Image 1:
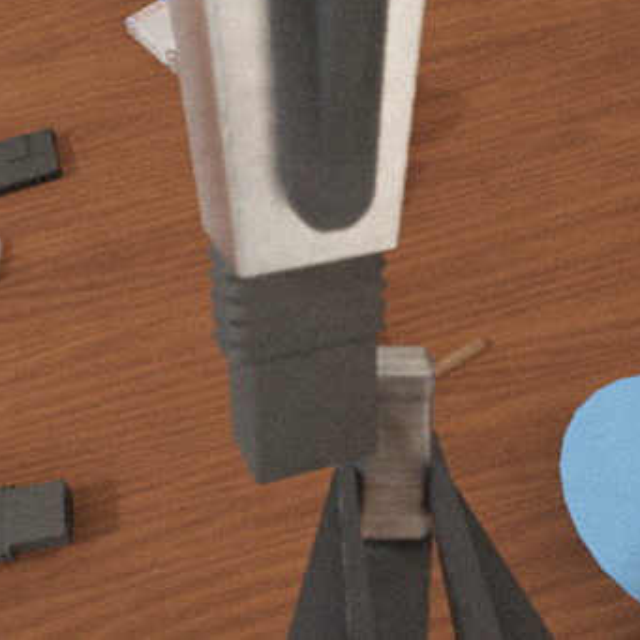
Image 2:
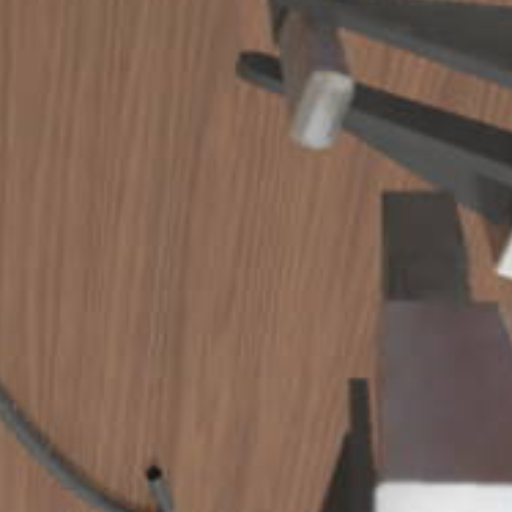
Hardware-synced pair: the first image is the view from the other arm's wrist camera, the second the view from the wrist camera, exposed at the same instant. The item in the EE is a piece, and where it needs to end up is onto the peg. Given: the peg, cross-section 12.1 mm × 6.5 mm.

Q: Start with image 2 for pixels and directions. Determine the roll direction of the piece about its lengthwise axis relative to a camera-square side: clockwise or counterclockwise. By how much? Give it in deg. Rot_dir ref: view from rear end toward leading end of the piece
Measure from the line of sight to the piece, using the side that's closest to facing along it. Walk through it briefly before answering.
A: Across its leading end, its midline runs from [380, 238] to [453, 238]
Square to the camera, that would run from [380, 243] to [453, 233]
So it's rolled about 9° clockwise
Answer: clockwise, 9°

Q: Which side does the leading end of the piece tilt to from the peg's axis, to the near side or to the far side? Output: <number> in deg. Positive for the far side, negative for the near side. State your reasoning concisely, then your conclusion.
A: If it were straight, the piece would be seen about 34° from end-on
It's seen about 32° from end-on
Its rear end leans 34 - 32 = 2° to the near side, so its leading end points to the far side
Answer: +2

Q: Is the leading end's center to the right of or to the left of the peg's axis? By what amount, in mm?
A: right, 9.0 mm

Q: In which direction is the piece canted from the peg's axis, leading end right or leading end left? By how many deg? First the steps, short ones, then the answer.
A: Leading end at [416, 238]
50 mm back along its center line: [458, 494]
If it were straight, that would be at [492, 503]
The difference has a component of 30.8 px left
At about 9.52 px/mm, that's 30.8 / 9.52 = 3.2 mm
Its rear end leans asin(3.2 / 50) = 4° that way, so its leading end points right
Answer: right, 4°

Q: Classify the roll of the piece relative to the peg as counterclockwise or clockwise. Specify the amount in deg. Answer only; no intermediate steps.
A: counterclockwise, 21°

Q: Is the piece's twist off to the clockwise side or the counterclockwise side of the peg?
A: counterclockwise

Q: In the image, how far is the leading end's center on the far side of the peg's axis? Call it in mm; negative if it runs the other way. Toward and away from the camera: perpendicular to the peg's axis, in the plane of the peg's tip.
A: +22.5
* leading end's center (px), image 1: [303, 444]
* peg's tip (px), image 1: [393, 352]
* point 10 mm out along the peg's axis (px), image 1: [395, 295]
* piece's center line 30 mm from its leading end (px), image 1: [296, 230]
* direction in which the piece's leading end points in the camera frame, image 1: [0.05, 0.95, 0.30]
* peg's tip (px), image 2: [322, 115]
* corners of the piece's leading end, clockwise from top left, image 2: [379, 189], [455, 189], [452, 286], [380, 286]
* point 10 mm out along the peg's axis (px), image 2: [328, 150]
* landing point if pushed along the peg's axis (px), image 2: [416, 235]
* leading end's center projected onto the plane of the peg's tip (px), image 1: [303, 449]

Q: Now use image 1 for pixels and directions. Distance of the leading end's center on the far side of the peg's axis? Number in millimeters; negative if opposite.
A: -20.8
